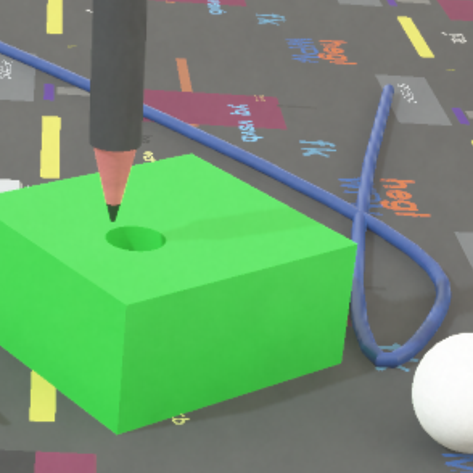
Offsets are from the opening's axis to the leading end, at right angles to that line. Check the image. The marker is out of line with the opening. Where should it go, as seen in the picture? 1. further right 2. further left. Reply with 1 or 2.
1
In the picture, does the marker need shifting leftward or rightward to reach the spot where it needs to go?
It needs shifting rightward.
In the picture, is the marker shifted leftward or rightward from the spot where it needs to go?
It's shifted leftward.
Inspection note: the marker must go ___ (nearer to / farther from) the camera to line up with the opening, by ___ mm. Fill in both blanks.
Farther from, 5.1 mm
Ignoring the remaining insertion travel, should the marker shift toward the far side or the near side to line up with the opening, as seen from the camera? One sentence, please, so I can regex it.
It should shift toward the far side.
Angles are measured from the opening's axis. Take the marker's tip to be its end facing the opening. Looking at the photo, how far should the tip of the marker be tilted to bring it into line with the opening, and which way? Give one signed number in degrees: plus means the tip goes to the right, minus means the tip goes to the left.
-2°
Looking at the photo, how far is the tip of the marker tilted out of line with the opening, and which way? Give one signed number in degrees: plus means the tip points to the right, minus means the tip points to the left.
2°
